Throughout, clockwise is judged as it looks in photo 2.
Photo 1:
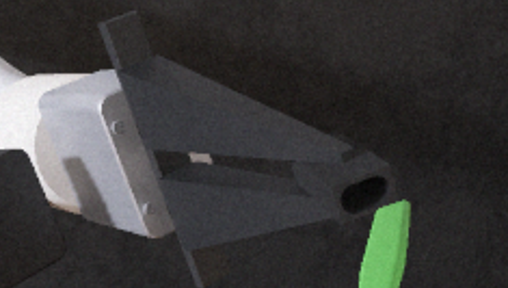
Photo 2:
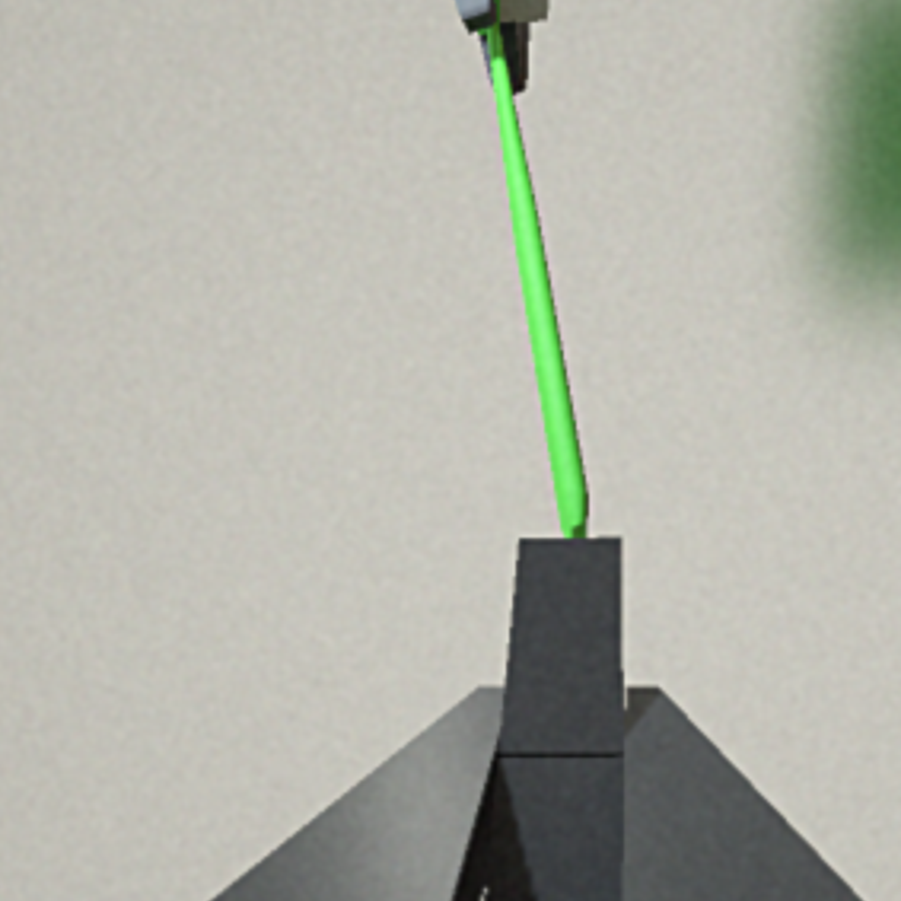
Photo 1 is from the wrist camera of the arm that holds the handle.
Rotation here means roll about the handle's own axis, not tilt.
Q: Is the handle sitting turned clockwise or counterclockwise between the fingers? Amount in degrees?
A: clockwise, 21°

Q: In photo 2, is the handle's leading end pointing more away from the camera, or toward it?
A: toward
